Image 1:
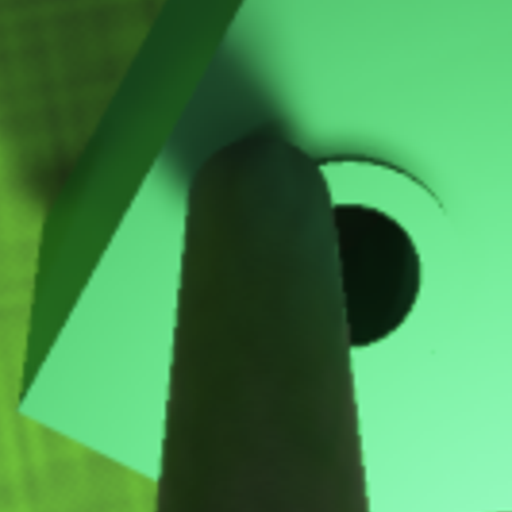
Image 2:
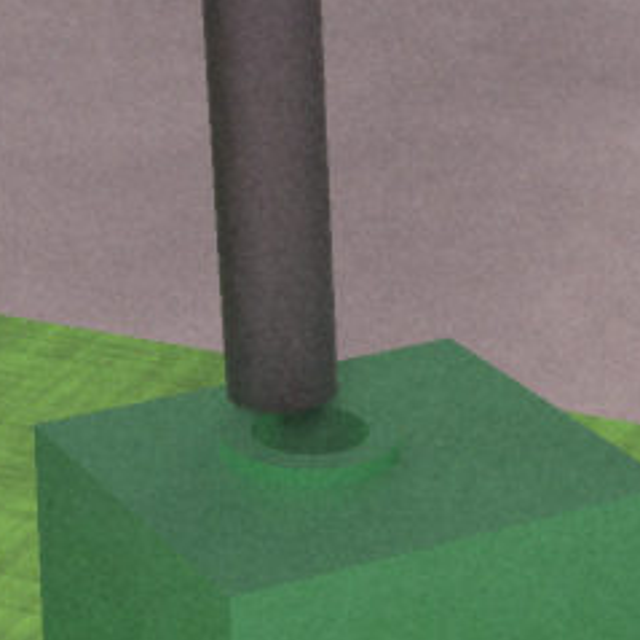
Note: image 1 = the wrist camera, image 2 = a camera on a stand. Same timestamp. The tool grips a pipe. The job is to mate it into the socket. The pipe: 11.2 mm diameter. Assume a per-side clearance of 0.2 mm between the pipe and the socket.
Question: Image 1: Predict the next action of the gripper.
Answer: Swing the pipe's back end 3 degrees right, pivoting on its tip. Shift the pipe 5 mm right and 7 mm away from the camera. Then slide it straight in.
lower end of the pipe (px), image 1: [259, 209]
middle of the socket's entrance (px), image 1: [347, 276]
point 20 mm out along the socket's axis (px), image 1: [377, 370]
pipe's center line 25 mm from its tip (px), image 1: [260, 322]
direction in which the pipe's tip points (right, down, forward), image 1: [-0.02, -0.08, 1.00]
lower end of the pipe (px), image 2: [282, 390]
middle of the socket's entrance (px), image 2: [310, 429]
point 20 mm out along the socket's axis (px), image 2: [312, 235]
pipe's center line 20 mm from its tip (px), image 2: [272, 198]
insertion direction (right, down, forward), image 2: [-0.04, 0.89, 0.45]
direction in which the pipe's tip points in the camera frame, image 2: [0.01, 0.90, 0.43]
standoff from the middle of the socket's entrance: 0 mm
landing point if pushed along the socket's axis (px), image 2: [282, 394]
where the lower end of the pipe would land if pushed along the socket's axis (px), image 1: [259, 207]
